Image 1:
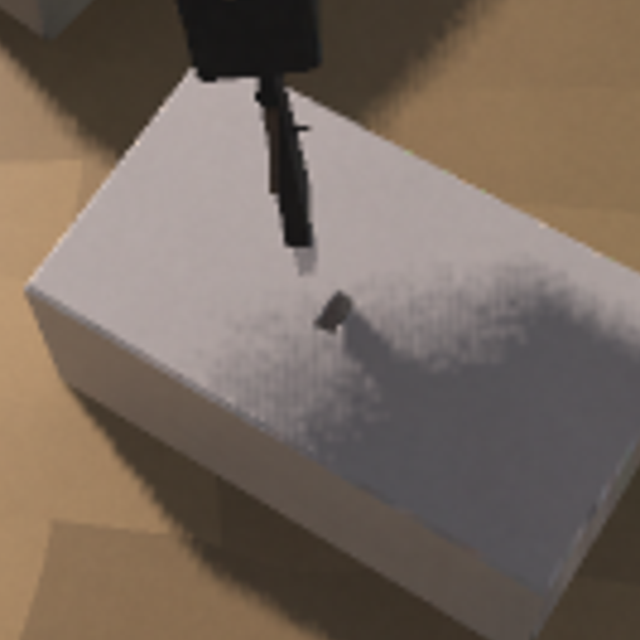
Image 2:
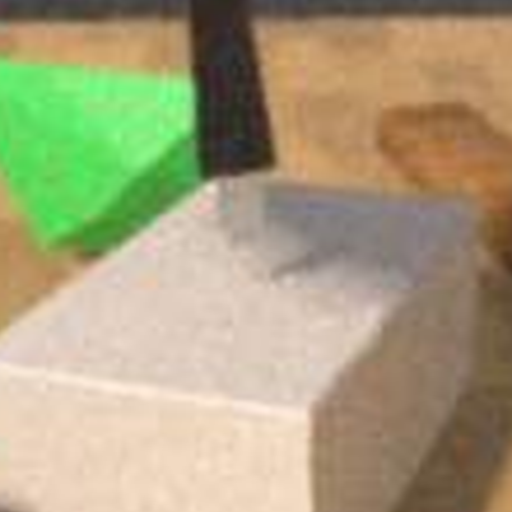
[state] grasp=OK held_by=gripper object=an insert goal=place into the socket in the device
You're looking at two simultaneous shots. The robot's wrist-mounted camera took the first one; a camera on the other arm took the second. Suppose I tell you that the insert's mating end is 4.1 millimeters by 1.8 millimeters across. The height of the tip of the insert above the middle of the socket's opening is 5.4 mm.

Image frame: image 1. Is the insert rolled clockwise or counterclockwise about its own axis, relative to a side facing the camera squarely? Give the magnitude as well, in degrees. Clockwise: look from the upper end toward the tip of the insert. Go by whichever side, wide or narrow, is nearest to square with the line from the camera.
Unclear from this view: probably between 22° clockwise and 10° counterclockwise. I'd look again from closer, or from another side.
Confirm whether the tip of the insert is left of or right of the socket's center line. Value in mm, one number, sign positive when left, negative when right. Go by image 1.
3
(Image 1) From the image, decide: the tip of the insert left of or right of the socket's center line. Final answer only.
left
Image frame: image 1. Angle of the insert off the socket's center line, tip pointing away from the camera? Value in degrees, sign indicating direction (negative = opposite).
-6
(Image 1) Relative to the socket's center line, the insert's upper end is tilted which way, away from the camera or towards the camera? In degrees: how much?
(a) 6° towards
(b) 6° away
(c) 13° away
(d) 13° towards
b
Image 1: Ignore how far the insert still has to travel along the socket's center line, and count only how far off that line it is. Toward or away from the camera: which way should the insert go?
Toward the camera
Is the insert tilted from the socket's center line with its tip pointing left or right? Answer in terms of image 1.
right
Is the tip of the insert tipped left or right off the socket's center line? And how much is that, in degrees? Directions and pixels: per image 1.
right, 5°
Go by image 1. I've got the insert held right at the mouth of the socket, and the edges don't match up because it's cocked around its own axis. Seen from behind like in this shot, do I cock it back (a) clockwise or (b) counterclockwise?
a
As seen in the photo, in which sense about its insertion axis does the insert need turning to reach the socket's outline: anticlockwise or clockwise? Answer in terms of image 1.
clockwise
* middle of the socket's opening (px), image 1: [335, 312]
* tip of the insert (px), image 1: [307, 258]
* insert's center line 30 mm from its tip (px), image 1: [267, 67]
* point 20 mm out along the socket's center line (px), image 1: [332, 219]
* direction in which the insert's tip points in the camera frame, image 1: [0.14, 0.48, 0.87]
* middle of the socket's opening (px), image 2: [274, 277]
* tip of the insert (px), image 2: [246, 241]
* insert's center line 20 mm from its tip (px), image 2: [224, 60]
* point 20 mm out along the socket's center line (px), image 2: [272, 97]
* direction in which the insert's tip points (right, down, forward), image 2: [0.05, 0.87, 0.50]
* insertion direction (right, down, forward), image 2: [-0.03, 0.92, 0.40]
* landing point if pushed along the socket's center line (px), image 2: [247, 289]
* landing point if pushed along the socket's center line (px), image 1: [308, 282]
